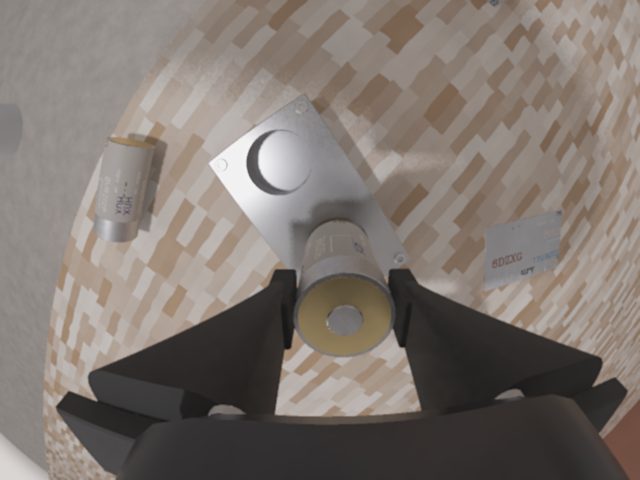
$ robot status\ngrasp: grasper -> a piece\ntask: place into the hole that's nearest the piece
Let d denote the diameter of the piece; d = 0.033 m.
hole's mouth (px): [338, 247]
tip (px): [338, 252]
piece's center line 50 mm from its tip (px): [343, 302]
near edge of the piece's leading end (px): [329, 221]
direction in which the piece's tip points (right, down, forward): [0.00, -0.31, 0.95]
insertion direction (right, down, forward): [-0.06, -0.30, 0.95]
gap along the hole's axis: 8.4 mm
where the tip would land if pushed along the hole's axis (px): [336, 246]
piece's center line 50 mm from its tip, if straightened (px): [352, 301]
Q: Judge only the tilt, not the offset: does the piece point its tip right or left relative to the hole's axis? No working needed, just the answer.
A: right
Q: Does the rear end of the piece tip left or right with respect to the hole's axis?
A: left
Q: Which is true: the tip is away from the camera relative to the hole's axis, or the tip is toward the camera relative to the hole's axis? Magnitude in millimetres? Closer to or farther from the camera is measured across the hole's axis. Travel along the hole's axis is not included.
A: toward, 0.8 mm
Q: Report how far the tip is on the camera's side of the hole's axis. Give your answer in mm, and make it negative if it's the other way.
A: 0.8
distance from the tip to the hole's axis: 1.1 mm
